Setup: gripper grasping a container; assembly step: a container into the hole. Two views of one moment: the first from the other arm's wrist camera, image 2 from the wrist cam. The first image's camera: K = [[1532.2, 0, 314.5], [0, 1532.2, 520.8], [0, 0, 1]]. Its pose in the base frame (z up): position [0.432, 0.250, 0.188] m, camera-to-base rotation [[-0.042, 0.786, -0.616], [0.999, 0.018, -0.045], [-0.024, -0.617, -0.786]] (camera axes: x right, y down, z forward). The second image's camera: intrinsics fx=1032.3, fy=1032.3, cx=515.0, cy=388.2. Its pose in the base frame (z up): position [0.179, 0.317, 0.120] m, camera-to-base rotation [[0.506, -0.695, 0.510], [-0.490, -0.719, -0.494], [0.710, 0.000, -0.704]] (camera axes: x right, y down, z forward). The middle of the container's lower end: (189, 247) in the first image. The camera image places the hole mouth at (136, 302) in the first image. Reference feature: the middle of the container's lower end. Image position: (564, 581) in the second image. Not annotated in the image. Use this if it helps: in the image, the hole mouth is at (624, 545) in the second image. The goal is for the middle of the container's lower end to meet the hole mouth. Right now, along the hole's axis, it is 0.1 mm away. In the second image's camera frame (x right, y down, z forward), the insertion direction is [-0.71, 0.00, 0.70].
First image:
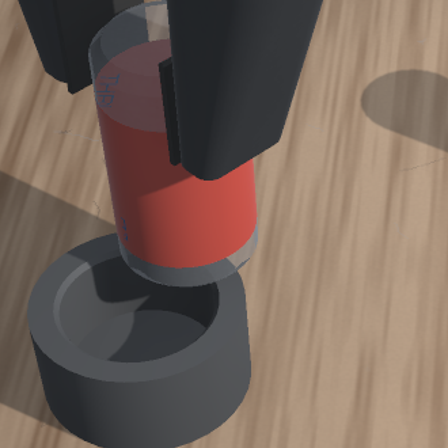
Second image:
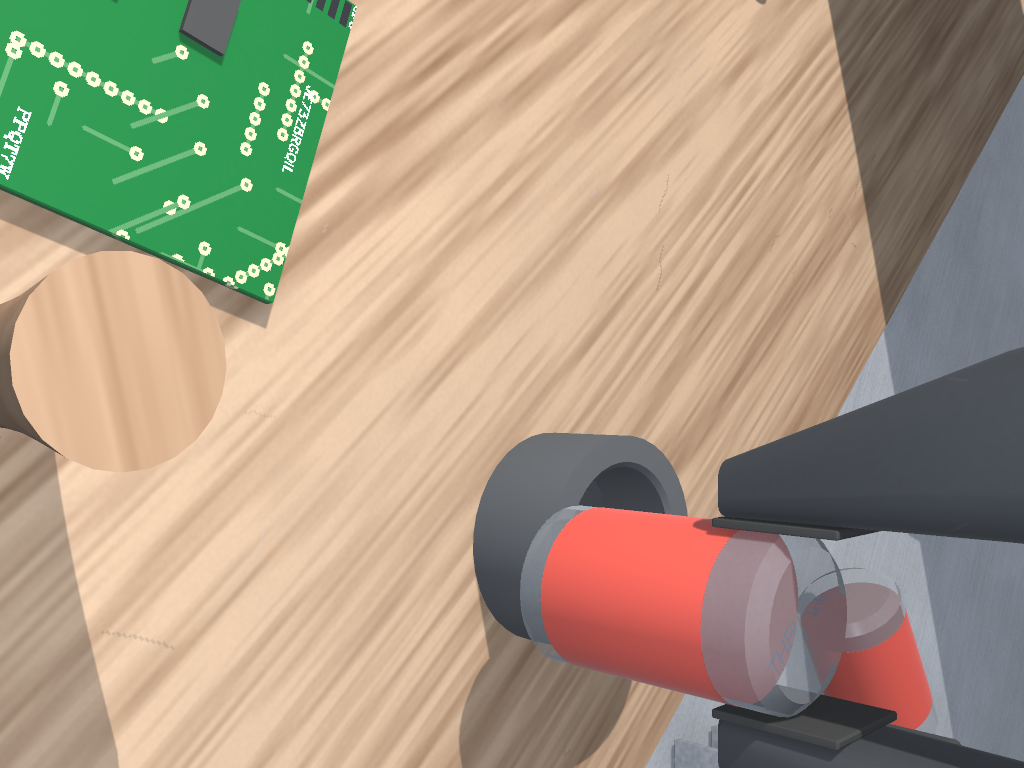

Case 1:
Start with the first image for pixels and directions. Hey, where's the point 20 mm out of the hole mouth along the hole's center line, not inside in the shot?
(121, 205)
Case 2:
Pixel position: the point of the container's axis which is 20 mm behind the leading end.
(178, 150)
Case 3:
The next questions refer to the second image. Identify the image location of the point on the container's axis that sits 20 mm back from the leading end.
(674, 600)
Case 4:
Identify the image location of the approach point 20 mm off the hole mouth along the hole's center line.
(732, 560)
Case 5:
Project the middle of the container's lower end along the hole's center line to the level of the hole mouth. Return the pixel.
(563, 581)
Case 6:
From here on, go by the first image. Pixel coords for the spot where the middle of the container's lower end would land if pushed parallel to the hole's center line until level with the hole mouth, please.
(189, 248)
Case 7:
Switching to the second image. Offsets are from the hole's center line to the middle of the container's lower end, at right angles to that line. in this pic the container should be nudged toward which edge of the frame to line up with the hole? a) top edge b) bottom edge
a
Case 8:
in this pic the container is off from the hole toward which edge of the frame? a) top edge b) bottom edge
b
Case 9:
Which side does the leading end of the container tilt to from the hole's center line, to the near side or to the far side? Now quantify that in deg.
0.0 deg
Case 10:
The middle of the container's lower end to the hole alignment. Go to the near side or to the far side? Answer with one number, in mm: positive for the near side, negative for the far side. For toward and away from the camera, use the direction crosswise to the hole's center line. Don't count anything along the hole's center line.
-13.3
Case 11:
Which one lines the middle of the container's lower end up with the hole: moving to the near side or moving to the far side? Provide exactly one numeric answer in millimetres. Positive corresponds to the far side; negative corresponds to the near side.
13.3
